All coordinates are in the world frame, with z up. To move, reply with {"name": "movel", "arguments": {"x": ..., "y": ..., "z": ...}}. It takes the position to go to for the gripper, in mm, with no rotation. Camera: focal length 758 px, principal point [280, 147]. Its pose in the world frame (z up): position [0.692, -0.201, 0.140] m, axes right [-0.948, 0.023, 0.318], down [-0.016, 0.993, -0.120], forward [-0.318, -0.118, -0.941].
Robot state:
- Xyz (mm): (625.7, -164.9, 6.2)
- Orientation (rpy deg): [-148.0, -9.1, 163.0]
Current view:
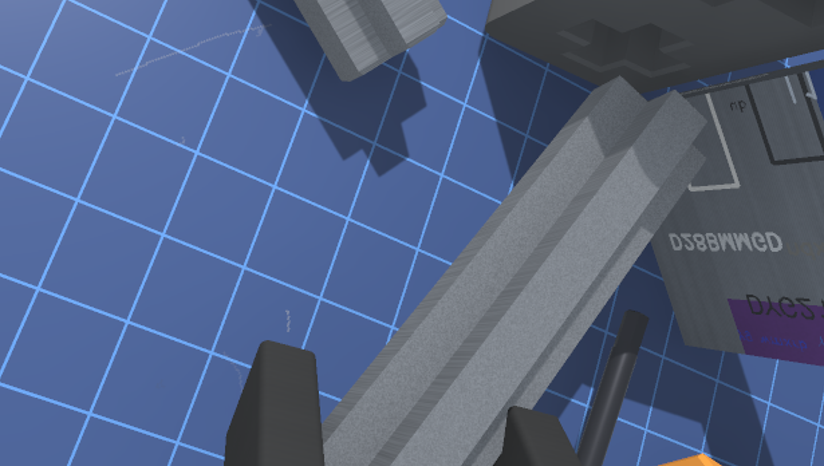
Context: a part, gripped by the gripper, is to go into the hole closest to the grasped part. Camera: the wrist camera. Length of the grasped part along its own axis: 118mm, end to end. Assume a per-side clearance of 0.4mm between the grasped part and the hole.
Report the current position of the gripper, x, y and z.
(625.7, -164.9, 6.2)

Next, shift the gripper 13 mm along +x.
{"name": "movel", "arguments": {"x": 638.7, "y": -164.9, "z": 6.2}}
